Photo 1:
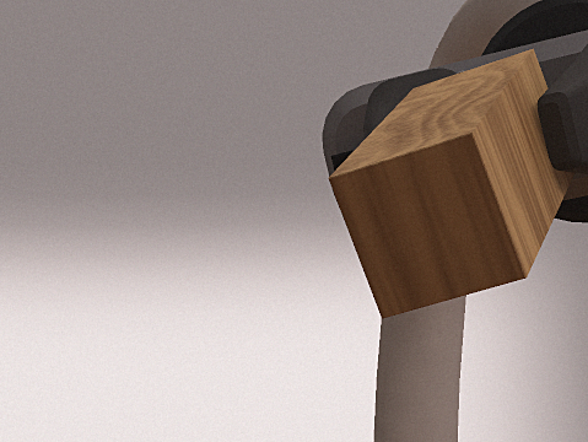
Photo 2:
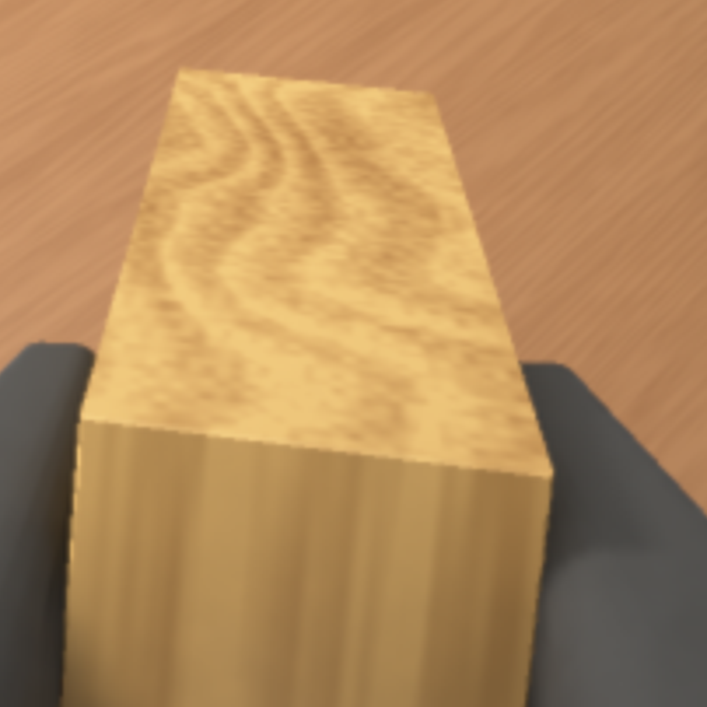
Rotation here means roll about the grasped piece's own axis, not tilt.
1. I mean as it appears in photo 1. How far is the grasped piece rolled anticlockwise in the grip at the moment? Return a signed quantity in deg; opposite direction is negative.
5
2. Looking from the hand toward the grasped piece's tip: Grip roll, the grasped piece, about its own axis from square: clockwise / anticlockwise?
clockwise
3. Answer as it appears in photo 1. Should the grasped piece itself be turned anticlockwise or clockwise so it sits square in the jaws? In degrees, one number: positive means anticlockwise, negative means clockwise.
-5
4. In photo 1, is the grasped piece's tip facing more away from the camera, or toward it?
toward
